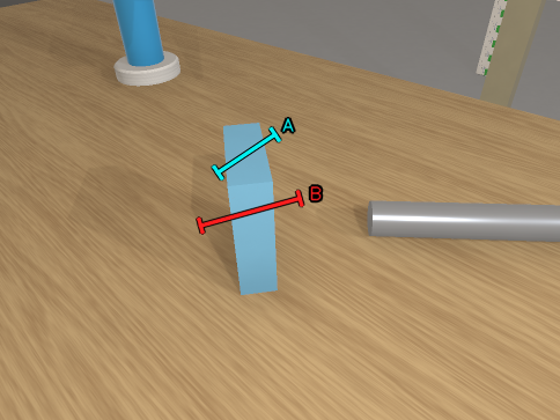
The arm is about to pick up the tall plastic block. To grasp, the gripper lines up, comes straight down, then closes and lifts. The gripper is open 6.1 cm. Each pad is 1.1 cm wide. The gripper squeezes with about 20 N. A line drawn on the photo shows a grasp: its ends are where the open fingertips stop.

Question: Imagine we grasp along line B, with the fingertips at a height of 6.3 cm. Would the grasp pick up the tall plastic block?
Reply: Yes
